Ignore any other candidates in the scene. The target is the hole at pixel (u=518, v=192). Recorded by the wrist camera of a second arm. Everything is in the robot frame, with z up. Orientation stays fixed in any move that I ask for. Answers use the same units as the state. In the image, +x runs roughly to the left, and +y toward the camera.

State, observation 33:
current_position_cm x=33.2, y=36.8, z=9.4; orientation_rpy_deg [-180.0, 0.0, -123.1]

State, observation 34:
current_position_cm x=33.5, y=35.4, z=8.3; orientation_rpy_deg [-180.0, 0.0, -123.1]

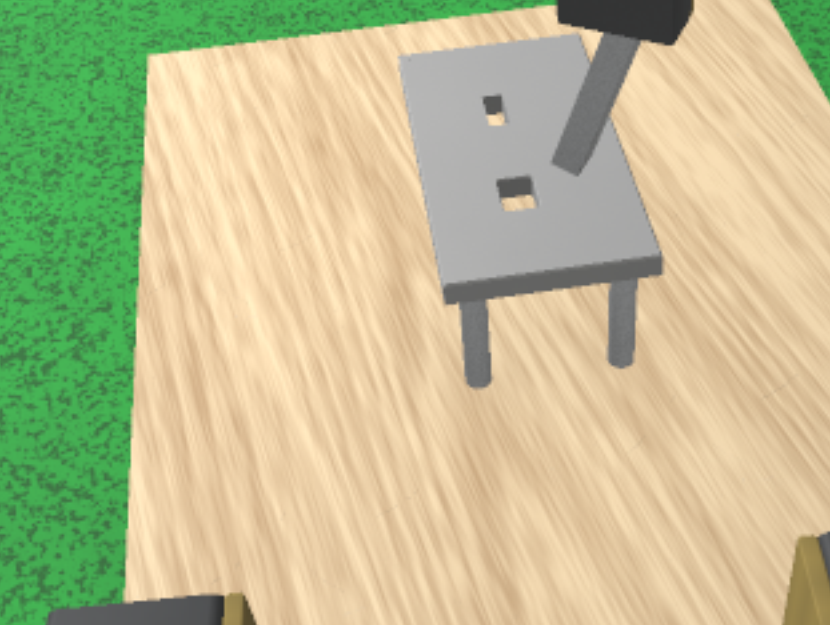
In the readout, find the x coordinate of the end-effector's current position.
33.5

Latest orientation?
[-180.0, 0.0, -123.1]

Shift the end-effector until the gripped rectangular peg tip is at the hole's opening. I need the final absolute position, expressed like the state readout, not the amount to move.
x=34.5, y=35.3, z=7.6

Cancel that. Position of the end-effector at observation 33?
x=33.2, y=36.8, z=9.4
